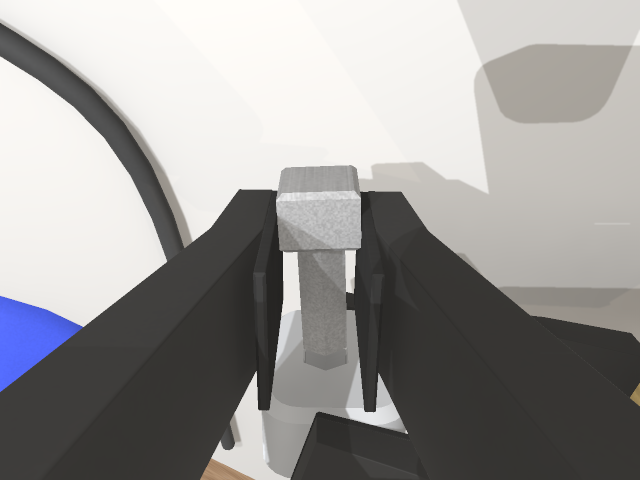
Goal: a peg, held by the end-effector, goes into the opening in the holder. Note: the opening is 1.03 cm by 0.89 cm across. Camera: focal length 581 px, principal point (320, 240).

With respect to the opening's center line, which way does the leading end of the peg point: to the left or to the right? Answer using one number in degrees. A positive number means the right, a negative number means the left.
2.9
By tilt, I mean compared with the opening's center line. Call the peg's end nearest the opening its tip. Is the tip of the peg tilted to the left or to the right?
The tip is tilted to the right.
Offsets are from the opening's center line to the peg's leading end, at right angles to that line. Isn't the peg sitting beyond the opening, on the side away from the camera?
No
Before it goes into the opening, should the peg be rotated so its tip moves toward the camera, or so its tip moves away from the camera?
It should be rotated so its tip moves toward the camera.
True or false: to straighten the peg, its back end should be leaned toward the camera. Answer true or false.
false
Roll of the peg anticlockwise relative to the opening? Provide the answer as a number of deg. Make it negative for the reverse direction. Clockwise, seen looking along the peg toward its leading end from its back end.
0.2
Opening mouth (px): (325, 354)
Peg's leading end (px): (325, 340)
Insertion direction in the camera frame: [-0.01, 0.91, 0.41]
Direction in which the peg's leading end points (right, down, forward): [0.04, 0.88, 0.46]
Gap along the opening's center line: 7.7 mm
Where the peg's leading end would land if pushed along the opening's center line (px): (324, 371)
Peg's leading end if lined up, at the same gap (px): (326, 324)
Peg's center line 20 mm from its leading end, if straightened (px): (327, 249)
